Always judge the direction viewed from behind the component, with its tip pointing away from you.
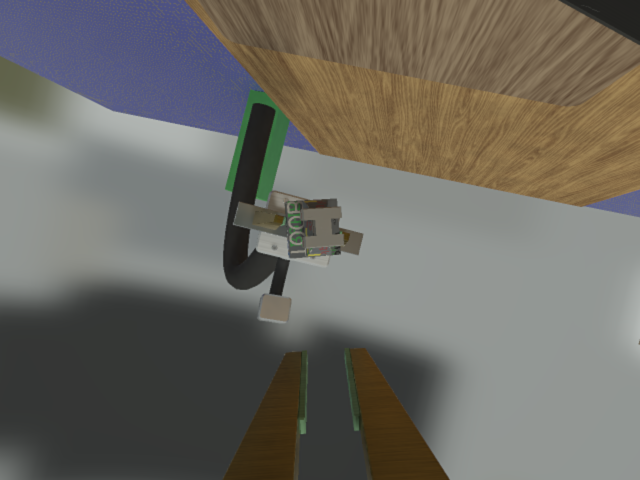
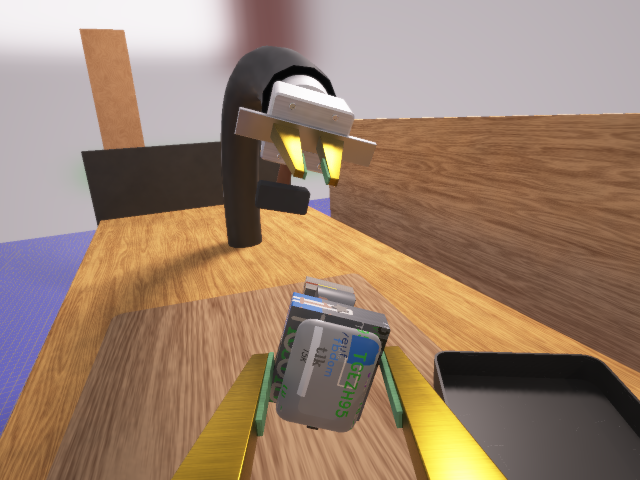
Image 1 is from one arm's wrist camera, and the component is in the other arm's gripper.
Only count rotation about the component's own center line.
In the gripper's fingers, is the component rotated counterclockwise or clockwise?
clockwise
